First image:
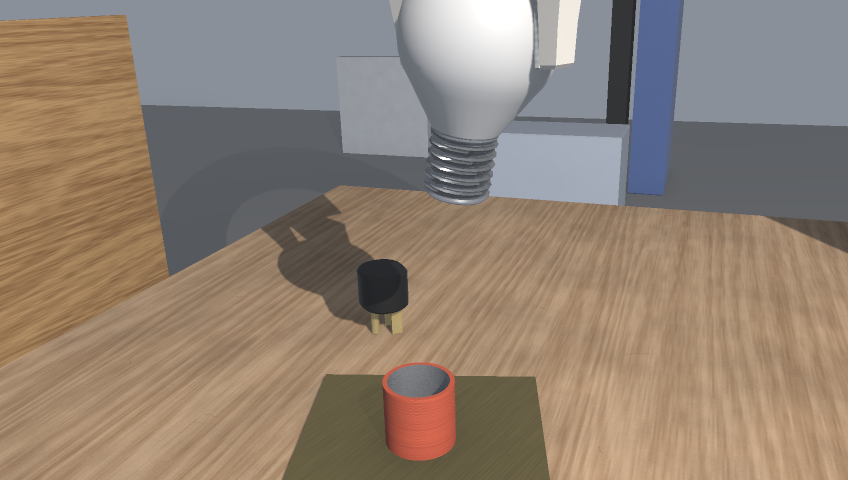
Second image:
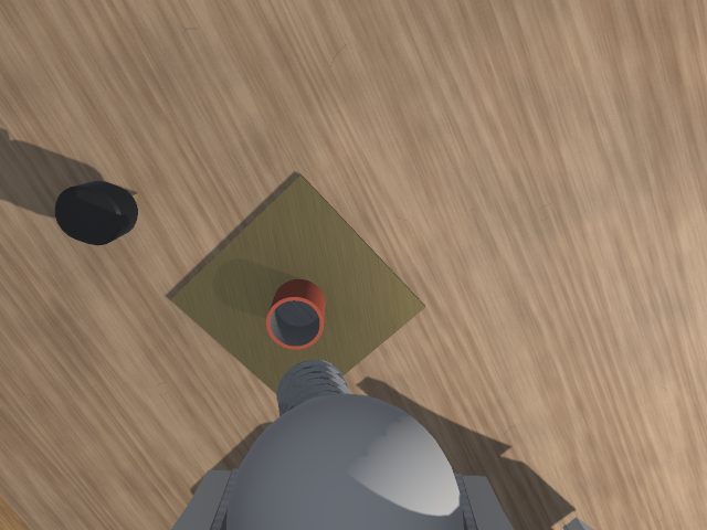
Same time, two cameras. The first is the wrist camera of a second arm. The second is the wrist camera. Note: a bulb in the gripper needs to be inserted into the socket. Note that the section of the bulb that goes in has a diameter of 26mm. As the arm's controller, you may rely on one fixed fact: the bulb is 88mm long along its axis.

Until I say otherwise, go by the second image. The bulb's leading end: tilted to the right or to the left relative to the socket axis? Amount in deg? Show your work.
Leading end at [311, 389]
50 mm back along its center line: [338, 486]
If it were straight, that would be at [301, 492]
The difference has a component of 35.3 px to the right
At about 3.74 px/mm, that's 35.3 / 3.74 = 9.4 mm
Its back end leans asin(9.4 / 50) = 11° that way, so its leading end points to the left
Final answer: 11° left

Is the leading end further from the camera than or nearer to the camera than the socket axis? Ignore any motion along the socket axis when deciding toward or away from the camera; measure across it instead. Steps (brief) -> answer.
The second image: leading end at [311, 389], socket at [295, 323]
The first image: leading end at [456, 192], socket at [418, 380]
Let g be the gap along the axis, d the offset away from the second image's camera, and s the offset to the right in the second image
s ≈ 11.5 mm
In the second image it looks 22.3 mm out along the axis: 0.42 g + 0.91 d - 0.05 s = 22.3
In the first image it looks 70.1 mm out along the axis: 0.86 g - 0.27 d - 0.43 s = 70.1
Solving: g = 83.1 mm, d = -13.2 mm
Final answer: nearer

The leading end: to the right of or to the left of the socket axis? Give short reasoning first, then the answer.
Leading end at [311, 389], socket at [295, 323]
Gap along the axis ≈ 83.2 mm
Pushed straight in, it lands at [319, 304]
Its miss has a component of 21.5 px to the right
Scale that way ≈ 1.87 px/mm
Offset = 21.5 / 1.87 = 11.5 mm
Final answer: right

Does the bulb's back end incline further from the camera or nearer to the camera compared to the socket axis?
nearer
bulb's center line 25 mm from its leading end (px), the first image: [465, 130]
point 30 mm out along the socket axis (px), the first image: [416, 316]
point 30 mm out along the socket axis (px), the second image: [289, 349]
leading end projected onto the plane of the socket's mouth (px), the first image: [459, 382]

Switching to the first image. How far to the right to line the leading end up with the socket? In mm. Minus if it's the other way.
-17.3

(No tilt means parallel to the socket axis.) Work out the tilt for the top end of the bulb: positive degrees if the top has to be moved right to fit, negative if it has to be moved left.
-8°

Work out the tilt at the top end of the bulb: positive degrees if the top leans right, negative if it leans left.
+8°
